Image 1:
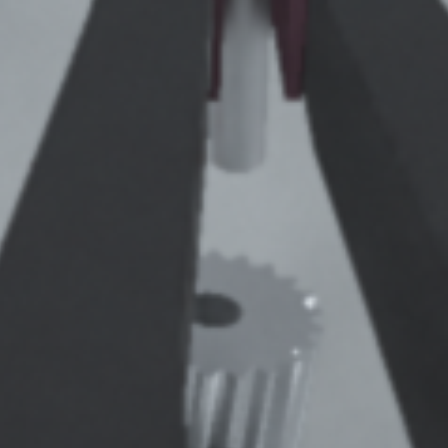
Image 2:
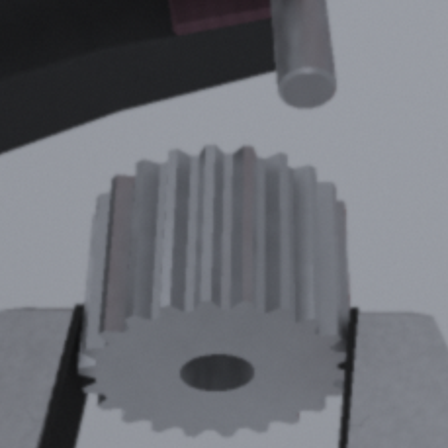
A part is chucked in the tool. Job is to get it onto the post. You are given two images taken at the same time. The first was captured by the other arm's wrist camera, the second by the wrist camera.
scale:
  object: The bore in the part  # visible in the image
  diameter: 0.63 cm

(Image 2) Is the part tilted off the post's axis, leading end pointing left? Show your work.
Leading end at (220, 220)
10 mm back along its center line: (218, 317)
If it were straight, that would be at (224, 311)
The difference has a component of 6.8 px left
At about 11.7 px/mm, that's 6.8 / 11.7 = 0.6 mm
Its tail end leans asin(0.6 / 10) = 3° that way, so its leading end points right
So: No
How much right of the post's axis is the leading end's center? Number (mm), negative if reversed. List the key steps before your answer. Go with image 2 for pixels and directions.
Leading end at (220, 220), post at (307, 91)
Gap along the axis ≈ 12.2 mm
Pushed straight on, it lands at (216, 122)
Its miss has a component of 93.0 px left
Scale that way ≈ 10.37 px/mm
Offset = 93.0 / 10.37 = 9.0 mm
So: -9.0
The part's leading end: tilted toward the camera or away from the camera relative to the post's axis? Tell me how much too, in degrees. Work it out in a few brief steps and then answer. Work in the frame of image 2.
If it were straight, the part would be seen about 50° from end-on
It's seen about 56° from end-on
Its tail end leans 56 - 50 = 6° away from the camera, so its leading end points toward the camera
So: Toward, 6 deg
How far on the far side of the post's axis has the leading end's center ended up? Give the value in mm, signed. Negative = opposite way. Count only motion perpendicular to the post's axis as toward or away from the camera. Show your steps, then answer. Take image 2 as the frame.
Image 2: leading end at (220, 220), post at (307, 91)
Image 1: leading end at (211, 309), post at (236, 160)
Let g be the gap along the axis, d the offset away from image 2's camera, and s the offset to the right in image 2
s ≈ -9.0 mm
In image 2 it looks 10.8 mm out along the axis: 0.72 g + 0.7 d + 0.03 s = 10.8
In image 1 it looks -1.8 mm across the axis (right is positive): -0.99 d - 0.16 s = -1.8
Solving: g = 12.2 mm, d = 3.3 mm
So: +3.3
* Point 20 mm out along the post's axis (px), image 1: (229, 312)
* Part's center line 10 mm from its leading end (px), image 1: (200, 387)
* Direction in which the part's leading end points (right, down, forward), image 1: [0.07, -0.95, -0.32]
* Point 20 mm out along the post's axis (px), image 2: (325, 256)
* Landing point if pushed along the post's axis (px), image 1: (215, 212)
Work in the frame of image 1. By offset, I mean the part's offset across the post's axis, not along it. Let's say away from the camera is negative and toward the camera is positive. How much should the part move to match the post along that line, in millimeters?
-9.4 mm
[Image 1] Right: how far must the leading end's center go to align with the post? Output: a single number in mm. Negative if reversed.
+1.9
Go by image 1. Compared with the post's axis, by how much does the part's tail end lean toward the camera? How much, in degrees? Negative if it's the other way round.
+4
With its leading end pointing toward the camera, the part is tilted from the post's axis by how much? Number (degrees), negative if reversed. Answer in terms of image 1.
-4
